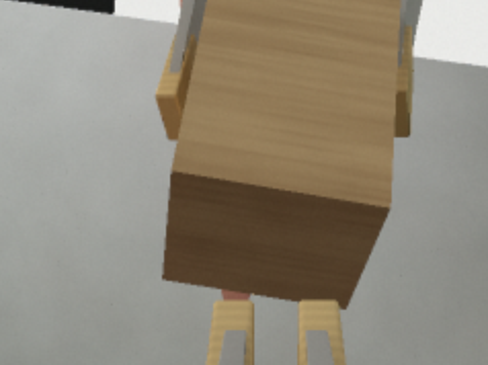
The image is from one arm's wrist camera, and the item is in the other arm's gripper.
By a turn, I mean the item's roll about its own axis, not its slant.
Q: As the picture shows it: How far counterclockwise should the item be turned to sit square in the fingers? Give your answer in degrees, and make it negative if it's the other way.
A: 17

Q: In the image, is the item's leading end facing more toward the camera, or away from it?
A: Toward

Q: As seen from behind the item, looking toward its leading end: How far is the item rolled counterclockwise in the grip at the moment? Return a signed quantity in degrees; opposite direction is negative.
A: 17

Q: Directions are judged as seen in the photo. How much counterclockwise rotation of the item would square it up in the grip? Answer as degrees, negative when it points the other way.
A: 17
